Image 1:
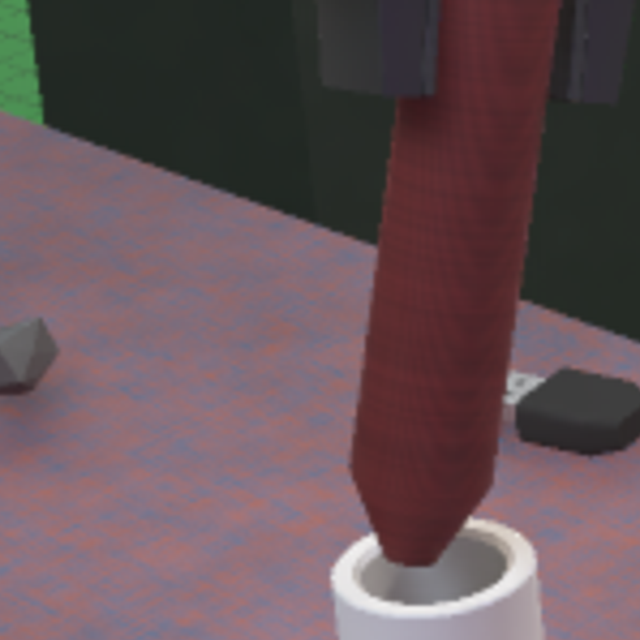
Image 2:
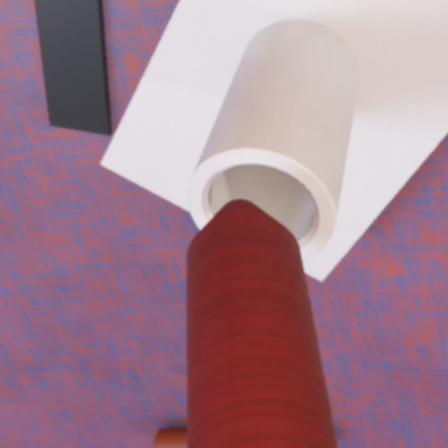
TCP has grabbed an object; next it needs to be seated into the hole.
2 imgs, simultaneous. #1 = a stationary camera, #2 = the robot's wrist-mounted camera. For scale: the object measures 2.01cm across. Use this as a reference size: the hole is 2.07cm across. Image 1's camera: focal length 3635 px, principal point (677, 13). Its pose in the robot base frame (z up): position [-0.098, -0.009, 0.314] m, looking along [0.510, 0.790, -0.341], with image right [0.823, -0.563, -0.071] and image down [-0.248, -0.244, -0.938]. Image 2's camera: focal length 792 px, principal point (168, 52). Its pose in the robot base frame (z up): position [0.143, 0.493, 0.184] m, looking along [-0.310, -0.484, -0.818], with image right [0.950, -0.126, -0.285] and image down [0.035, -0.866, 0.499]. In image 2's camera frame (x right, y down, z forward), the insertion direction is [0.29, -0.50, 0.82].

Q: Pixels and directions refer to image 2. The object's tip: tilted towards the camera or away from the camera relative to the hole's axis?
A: Away
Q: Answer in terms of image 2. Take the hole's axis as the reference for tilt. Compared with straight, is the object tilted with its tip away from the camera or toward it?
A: It's tilted with its tip away from the camera.
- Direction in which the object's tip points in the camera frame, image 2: [0.02, -0.47, 0.88]
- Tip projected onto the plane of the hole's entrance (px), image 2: (241, 207)
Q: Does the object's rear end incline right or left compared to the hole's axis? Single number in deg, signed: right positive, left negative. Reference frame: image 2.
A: +15
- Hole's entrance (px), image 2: (259, 210)
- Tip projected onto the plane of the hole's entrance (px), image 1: (411, 571)
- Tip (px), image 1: (409, 558)
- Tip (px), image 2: (239, 214)
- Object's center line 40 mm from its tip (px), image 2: (256, 394)
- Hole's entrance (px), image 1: (433, 564)
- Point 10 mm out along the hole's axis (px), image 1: (426, 500)
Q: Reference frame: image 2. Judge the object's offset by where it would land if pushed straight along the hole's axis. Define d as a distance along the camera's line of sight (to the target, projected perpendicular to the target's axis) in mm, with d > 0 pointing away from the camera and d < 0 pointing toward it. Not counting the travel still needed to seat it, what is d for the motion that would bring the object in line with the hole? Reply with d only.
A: -0.6
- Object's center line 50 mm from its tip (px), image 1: (457, 210)
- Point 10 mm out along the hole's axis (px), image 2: (248, 247)
